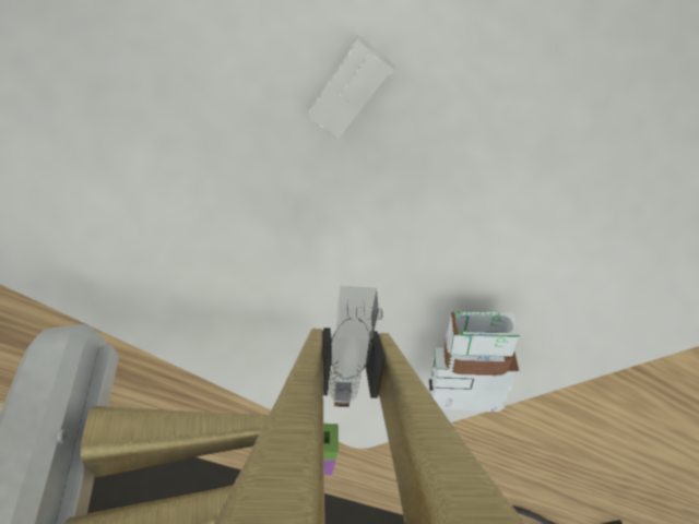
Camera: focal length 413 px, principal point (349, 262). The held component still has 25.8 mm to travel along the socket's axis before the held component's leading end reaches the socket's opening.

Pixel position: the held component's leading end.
(341, 402)
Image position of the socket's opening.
(322, 437)
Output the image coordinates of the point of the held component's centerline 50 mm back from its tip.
(356, 311)
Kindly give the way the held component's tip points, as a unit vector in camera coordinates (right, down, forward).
[-0.10, 0.74, 0.66]
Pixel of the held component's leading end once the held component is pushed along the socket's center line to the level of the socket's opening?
(334, 431)
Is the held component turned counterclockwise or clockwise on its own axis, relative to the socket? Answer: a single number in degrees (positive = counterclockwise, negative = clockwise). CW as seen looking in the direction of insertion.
0
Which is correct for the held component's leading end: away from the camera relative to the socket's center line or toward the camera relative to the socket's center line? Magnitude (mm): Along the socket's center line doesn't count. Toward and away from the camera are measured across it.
away, 3.5 mm
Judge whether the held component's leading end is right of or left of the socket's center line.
right
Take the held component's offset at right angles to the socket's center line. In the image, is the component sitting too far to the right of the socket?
Yes
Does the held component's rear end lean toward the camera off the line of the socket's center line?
no
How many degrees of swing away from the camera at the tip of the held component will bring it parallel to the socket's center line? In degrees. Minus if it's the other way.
+3
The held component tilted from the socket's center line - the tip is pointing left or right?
right
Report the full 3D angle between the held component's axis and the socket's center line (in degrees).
3°
